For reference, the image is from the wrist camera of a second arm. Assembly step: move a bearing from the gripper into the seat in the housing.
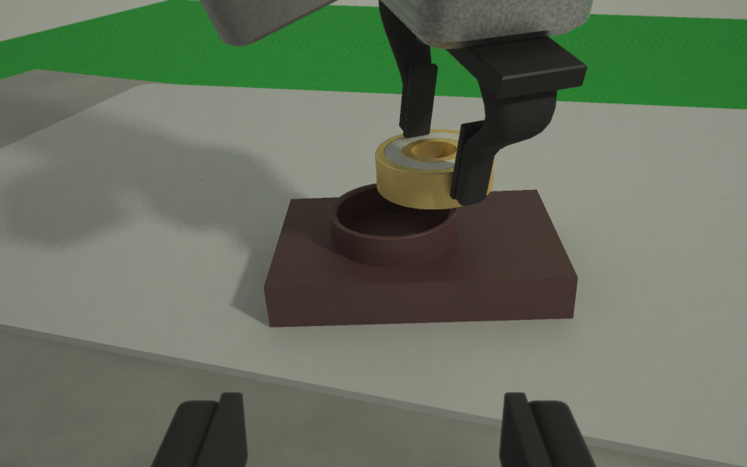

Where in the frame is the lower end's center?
(434, 183)

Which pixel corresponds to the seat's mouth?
(392, 207)

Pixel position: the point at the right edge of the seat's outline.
(450, 205)

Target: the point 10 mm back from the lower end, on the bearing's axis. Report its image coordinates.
(434, 156)

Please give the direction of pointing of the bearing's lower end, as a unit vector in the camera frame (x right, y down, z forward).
[0.06, 0.87, 0.48]

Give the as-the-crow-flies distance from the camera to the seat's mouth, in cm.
23.1 cm

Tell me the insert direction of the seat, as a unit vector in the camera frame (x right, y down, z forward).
[0.05, 0.88, 0.48]

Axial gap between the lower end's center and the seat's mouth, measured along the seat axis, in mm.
9.5 mm

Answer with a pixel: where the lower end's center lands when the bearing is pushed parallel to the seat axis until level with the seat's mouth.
(434, 208)

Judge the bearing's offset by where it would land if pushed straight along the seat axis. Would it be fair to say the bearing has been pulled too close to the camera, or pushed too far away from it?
pulled

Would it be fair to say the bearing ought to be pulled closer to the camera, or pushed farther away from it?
pushed

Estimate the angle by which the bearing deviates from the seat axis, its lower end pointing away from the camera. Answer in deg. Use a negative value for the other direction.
0.2
